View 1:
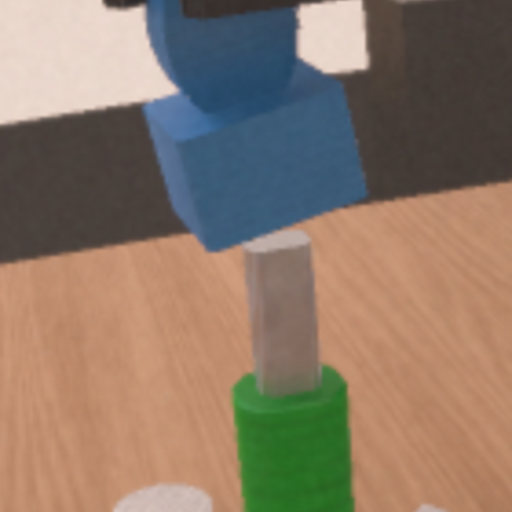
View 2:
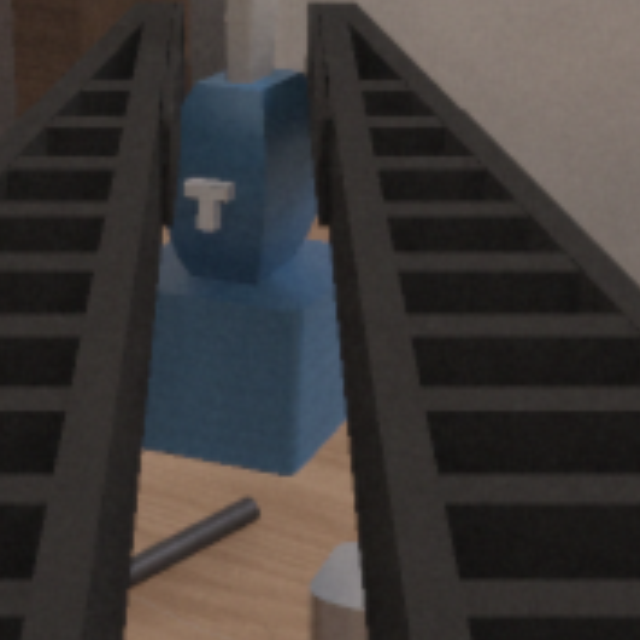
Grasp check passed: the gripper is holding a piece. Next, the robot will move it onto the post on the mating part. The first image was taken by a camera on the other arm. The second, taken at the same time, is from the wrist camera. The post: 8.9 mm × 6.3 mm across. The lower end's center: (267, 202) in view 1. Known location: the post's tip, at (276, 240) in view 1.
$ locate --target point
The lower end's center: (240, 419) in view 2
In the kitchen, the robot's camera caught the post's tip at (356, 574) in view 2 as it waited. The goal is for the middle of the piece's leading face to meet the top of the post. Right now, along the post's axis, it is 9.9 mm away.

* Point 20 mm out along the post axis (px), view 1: (261, 95)
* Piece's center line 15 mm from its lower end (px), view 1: (237, 88)
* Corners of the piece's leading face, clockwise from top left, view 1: (171, 207), (318, 155), (371, 198), (209, 256)
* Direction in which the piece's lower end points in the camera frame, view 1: [0.28, 0.86, 0.42]
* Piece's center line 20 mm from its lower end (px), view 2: (246, 199)
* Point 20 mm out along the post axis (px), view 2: (362, 368)
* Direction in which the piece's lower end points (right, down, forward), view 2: [-0.03, 0.98, 0.19]
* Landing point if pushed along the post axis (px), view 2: (240, 514)
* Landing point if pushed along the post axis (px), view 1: (274, 278)
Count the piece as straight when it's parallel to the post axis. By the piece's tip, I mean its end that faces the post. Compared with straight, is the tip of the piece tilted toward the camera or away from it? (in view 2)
The tip is tilted 9.4° toward the camera.
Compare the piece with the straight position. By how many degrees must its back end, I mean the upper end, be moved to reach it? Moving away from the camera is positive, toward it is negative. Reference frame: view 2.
-9.4°
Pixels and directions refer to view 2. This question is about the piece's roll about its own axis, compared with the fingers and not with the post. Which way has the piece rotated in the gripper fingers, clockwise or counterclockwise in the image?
Clockwise
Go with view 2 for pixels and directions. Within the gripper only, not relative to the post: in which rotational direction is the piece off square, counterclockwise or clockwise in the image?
Clockwise
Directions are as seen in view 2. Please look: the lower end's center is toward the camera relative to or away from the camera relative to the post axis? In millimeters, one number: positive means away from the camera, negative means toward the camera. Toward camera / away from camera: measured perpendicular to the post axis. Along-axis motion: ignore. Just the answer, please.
8.4
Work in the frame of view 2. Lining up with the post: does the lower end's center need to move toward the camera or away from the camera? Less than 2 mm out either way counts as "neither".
Toward
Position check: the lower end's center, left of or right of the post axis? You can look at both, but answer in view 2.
Left
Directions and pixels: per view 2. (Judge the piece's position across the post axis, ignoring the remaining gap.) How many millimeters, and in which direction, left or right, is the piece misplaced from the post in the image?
10.3 mm, left
